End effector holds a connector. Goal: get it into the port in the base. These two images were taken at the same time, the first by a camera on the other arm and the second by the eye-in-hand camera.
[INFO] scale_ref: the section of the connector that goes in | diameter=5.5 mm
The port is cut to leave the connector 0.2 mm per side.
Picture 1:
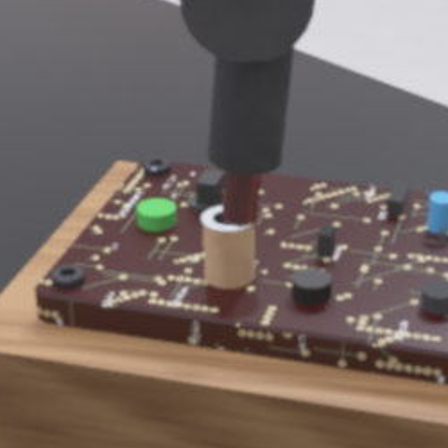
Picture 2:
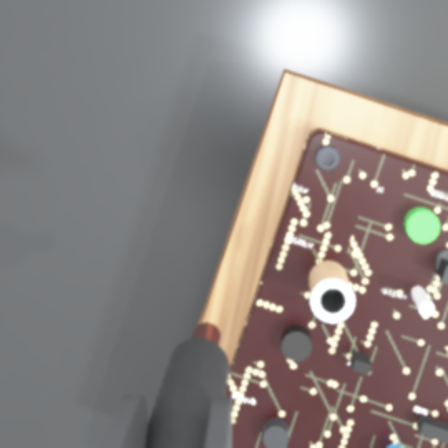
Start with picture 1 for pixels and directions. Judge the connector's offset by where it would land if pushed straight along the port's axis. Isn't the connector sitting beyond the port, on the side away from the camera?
No
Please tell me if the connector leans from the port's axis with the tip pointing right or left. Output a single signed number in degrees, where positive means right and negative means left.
-5
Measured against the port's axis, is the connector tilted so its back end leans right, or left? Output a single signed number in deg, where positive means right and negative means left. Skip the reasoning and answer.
+5
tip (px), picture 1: (238, 220)
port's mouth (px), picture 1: (228, 218)
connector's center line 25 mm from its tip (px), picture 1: (252, 71)
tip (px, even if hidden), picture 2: (207, 332)
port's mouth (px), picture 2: (332, 300)
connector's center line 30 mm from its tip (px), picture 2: (180, 442)
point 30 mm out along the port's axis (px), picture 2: (349, 373)
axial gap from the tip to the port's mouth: 13 mm
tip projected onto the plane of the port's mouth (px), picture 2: (213, 304)
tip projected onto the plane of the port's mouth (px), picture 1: (239, 294)
